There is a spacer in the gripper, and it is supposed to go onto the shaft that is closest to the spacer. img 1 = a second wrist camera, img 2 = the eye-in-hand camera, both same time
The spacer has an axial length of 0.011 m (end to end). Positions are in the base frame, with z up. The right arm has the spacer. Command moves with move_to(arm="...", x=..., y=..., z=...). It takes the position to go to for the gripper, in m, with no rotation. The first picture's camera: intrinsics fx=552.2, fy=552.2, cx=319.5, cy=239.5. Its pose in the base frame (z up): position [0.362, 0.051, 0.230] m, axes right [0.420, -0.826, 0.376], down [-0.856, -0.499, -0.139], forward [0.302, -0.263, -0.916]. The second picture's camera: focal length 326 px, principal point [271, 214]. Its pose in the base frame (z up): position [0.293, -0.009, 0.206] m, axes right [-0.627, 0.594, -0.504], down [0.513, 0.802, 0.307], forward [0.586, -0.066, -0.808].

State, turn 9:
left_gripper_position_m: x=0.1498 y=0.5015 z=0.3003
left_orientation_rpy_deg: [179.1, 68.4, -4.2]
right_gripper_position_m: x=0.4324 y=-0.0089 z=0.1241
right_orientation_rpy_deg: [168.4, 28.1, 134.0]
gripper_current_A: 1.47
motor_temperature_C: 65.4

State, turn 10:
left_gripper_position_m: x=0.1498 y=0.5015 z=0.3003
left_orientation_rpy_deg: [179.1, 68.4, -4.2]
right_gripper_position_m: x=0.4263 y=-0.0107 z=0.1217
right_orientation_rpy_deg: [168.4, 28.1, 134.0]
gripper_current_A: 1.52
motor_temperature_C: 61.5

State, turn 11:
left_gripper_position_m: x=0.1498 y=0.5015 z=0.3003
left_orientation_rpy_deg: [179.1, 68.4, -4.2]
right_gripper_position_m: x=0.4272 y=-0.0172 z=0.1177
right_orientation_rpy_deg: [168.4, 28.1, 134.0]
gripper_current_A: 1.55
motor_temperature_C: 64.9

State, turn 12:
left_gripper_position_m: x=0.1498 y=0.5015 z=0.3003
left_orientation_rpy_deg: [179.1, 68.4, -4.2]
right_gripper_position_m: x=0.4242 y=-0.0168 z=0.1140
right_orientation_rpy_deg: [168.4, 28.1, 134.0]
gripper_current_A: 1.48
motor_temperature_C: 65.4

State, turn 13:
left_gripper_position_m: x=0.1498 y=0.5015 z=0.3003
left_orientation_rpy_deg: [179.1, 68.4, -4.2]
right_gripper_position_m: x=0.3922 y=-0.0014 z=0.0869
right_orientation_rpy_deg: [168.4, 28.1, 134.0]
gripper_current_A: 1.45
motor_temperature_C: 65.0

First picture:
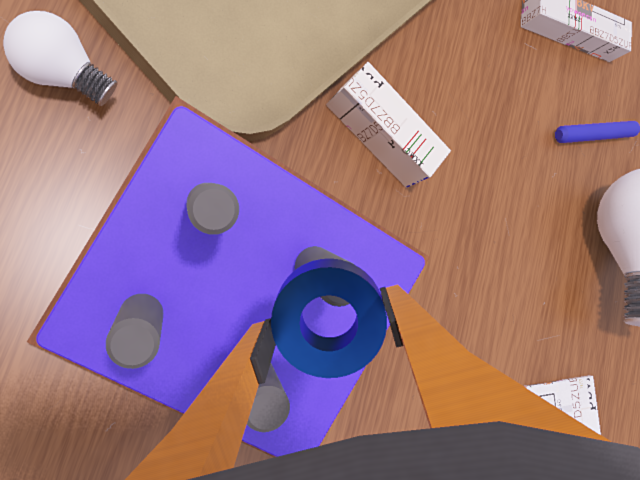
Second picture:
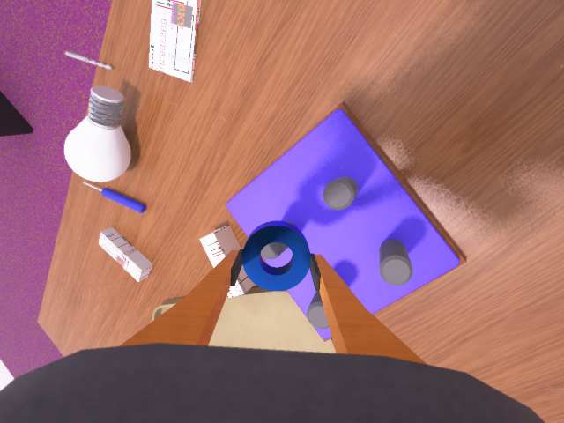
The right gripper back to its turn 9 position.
move_to(arm="right", x=0.4324, y=-0.0089, z=0.1241)
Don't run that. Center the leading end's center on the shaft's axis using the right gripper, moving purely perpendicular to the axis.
move_to(arm="right", x=0.4001, y=-0.0058, z=0.0892)
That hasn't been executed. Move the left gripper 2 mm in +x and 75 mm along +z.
move_to(arm="left", x=0.1518, y=0.5015, z=0.3753)
